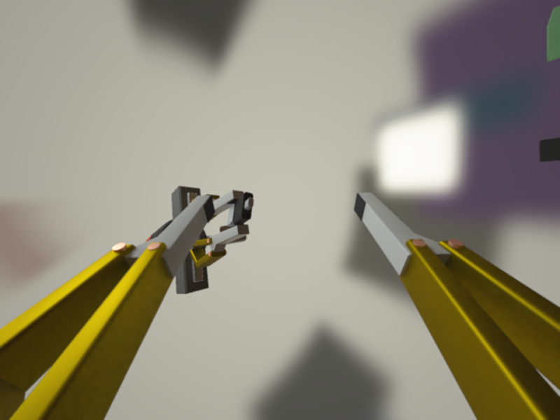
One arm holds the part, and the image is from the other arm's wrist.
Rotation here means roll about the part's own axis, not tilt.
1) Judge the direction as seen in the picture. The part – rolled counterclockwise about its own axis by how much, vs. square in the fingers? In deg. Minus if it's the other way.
-14

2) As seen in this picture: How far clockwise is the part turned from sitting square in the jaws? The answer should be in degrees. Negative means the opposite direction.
14

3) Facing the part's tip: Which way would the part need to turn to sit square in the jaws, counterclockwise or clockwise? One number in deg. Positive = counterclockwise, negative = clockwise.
14
